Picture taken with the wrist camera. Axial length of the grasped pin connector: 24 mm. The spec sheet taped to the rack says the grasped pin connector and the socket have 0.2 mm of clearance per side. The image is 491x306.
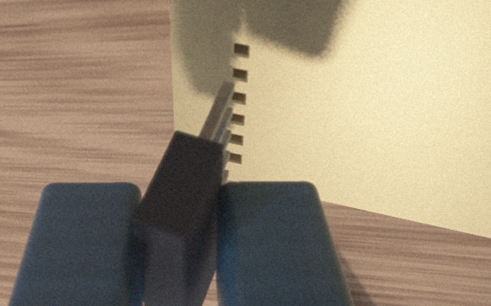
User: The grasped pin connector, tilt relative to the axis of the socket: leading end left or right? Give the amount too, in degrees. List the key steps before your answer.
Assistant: Leading end at (225, 142)
20 mm back along its center line: (175, 262)
If it were straight, that would be at (188, 264)
The difference has a component of 13.8 px left
At about 7.93 px/mm, that's 13.8 / 7.93 = 1.7 mm
Its back end leans asin(1.7 / 20) = 5° that way, so its leading end points right
=> Right, 5 degrees
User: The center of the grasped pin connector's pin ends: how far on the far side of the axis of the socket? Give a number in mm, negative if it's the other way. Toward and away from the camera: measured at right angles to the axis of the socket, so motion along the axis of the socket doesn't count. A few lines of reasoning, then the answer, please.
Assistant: Leading end at (225, 142), socket at (237, 108)
Gap along the axis ≈ 8.3 mm
Pushed straight in, it lands at (238, 101)
Its miss has a component of 7.7 px to the near side
Scale that way ≈ 4.19 px/mm
Offset = 7.7 / 4.19 = 1.8 mm
=> -1.8
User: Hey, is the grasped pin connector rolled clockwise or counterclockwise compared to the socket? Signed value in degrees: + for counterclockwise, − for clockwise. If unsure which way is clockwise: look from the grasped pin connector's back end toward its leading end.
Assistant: -1
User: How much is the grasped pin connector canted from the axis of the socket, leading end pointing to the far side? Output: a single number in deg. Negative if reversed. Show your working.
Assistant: Leading end at (225, 142)
20 mm back along its center line: (175, 262)
If it were straight, that would be at (188, 264)
The difference has a component of 3.4 px to the far side
At about 3.69 px/mm, that's 3.4 / 3.69 = 0.9 mm
Its back end leans asin(0.9 / 20) = 3° that way, so its leading end points to the near side
=> -3
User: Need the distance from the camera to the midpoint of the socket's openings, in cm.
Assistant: 10.9 cm
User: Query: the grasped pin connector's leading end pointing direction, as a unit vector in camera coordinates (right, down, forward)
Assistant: [0.36, -0.70, 0.62]
